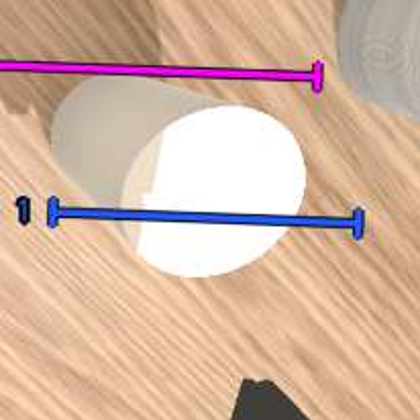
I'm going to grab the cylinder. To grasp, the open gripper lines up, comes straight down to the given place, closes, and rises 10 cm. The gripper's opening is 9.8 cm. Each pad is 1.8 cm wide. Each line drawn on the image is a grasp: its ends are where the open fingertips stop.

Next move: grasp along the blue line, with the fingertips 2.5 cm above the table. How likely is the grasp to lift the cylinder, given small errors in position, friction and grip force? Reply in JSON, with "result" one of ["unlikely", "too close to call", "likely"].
{"result": "unlikely"}
